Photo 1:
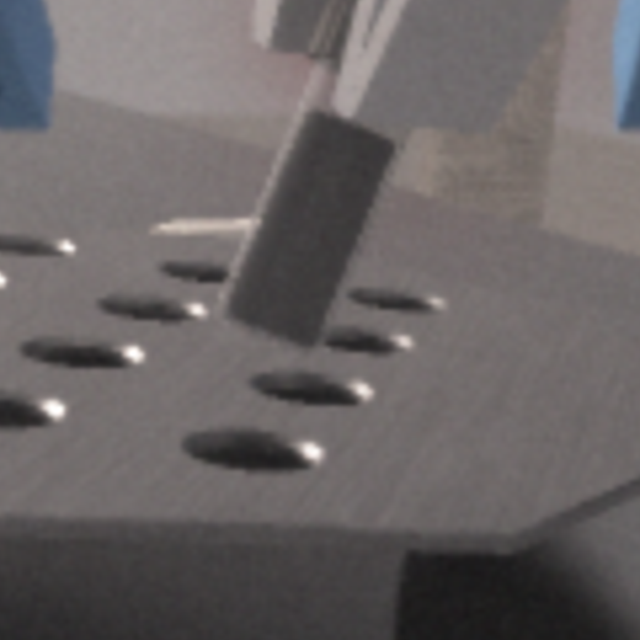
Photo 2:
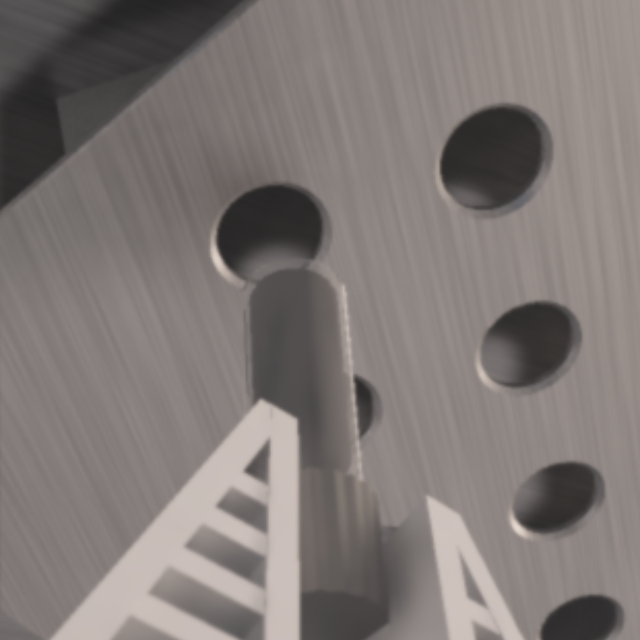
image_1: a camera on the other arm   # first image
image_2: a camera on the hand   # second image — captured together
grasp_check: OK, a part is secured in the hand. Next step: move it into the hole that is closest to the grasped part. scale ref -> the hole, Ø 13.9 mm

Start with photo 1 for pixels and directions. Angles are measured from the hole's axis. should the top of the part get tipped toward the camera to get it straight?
yes
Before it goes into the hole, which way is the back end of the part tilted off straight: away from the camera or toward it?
The back end is tilted 14° away from the camera.
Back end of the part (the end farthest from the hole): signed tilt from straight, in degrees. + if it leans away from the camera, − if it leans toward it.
14°
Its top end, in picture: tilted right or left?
right
